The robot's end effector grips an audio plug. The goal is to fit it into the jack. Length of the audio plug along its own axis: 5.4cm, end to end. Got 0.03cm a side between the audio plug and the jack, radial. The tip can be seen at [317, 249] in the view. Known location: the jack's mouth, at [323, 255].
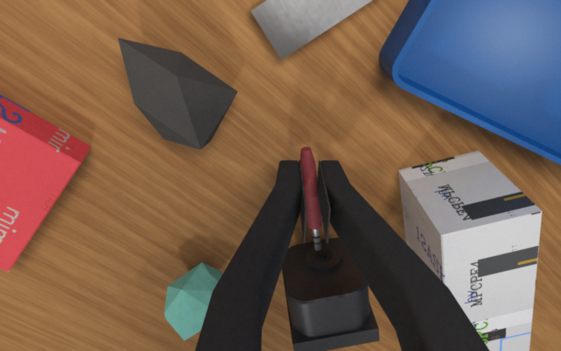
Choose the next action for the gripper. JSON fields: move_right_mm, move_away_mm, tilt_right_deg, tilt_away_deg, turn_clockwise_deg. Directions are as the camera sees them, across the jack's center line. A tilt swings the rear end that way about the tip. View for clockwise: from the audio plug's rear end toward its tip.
{"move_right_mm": 2.2, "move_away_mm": -2.6, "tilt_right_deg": -1, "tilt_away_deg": -3, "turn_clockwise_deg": 0}
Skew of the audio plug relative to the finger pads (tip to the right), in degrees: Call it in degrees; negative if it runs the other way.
8
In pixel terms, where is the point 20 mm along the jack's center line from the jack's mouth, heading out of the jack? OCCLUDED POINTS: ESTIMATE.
[318, 223]
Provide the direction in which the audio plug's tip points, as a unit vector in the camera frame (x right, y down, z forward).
[0.14, 0.88, 0.46]
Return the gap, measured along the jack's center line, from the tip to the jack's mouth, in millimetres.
2.4 mm
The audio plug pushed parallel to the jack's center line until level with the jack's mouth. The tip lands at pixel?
[318, 253]
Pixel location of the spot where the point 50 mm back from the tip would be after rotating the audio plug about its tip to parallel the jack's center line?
[304, 160]
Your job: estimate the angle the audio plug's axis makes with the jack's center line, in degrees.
3 degrees
